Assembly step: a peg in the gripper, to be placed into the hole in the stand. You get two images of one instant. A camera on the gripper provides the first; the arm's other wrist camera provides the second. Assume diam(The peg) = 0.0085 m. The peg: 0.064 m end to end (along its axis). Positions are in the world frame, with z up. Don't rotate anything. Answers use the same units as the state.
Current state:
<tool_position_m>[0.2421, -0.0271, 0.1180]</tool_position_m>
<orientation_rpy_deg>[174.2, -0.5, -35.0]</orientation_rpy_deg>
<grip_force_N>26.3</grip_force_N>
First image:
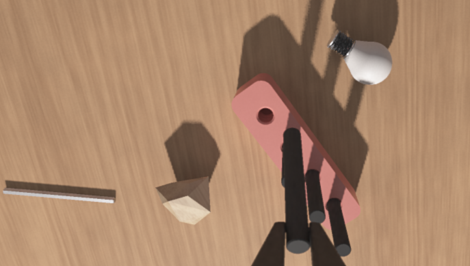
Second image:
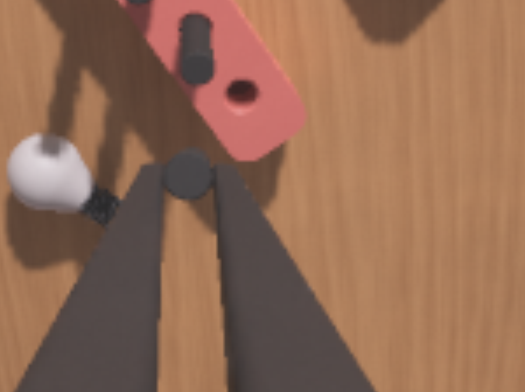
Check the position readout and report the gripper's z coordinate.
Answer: 0.1180
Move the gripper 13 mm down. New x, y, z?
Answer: [0.2421, -0.0271, 0.1050]
